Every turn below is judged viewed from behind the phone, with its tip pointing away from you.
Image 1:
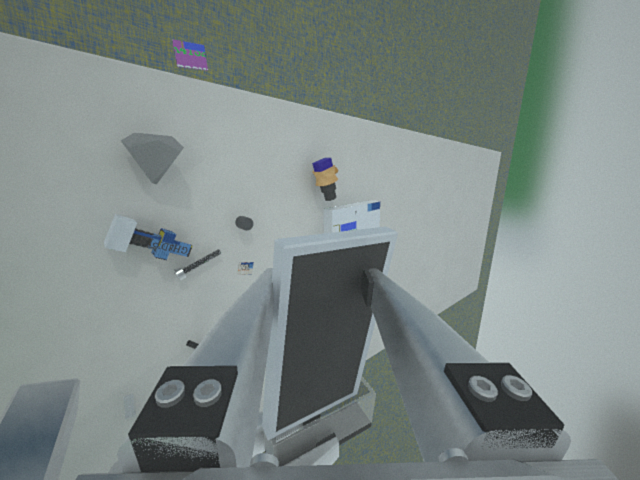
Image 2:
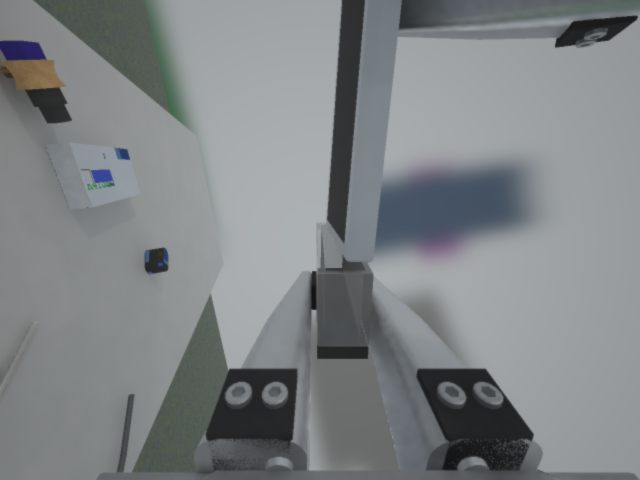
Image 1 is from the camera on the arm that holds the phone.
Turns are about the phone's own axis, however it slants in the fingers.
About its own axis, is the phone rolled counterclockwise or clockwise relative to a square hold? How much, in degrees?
29 degrees counterclockwise

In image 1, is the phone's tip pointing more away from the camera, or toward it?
Away

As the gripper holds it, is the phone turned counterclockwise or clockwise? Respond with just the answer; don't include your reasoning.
Counterclockwise
